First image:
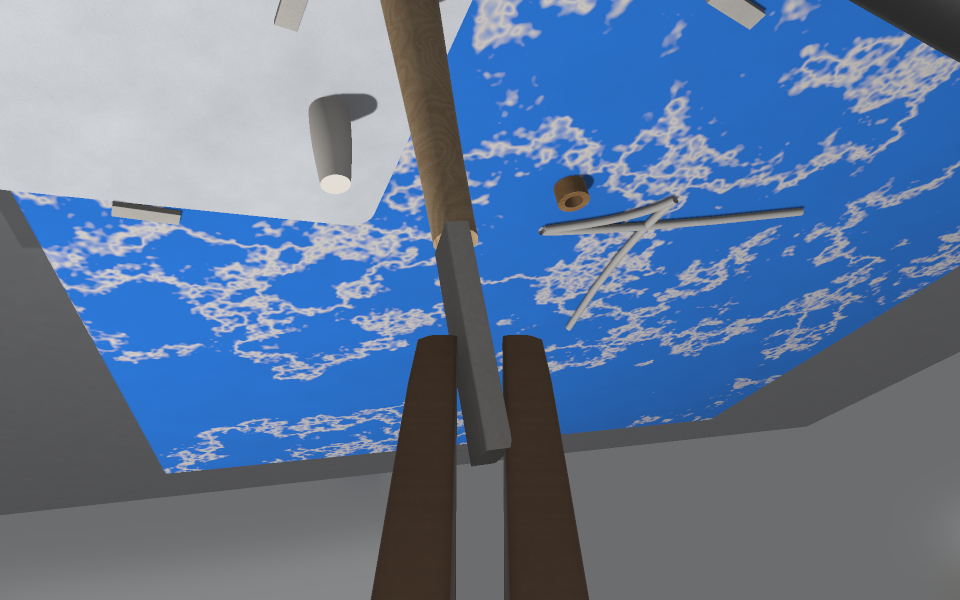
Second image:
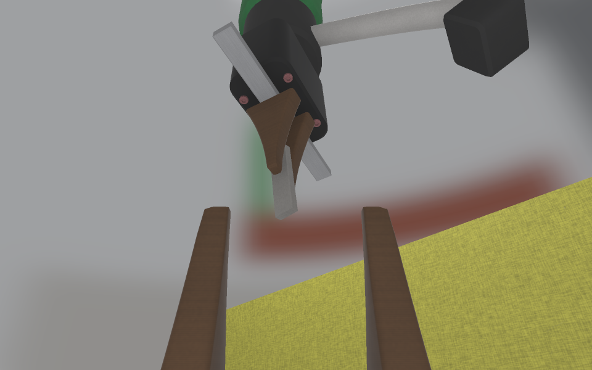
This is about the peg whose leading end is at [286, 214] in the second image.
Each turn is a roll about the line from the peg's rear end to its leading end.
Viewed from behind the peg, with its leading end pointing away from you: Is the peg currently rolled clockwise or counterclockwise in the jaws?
Clockwise

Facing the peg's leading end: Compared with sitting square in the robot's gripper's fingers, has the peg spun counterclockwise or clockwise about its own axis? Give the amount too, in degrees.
Counterclockwise, 14 degrees

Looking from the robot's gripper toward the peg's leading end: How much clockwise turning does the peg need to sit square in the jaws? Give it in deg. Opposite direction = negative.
-14

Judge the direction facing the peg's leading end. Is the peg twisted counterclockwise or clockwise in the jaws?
Counterclockwise
